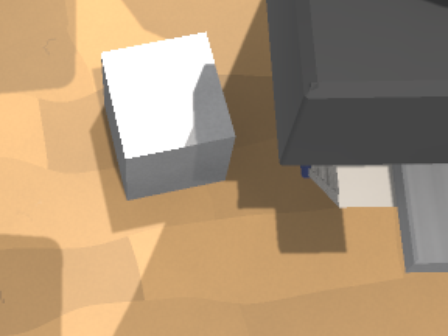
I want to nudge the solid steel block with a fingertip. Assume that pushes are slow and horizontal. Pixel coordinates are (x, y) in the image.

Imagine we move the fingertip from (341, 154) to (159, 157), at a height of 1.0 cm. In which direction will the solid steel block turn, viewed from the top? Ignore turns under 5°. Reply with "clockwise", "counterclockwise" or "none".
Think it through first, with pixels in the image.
In the image, it goes mostly left.
The center of mass is at (165, 119). Projected to the push's height, it's at (164, 125).
The push's line passes below the center of mass.
Pushing left, below the center of mass, turns it clockwise.
Answer: clockwise
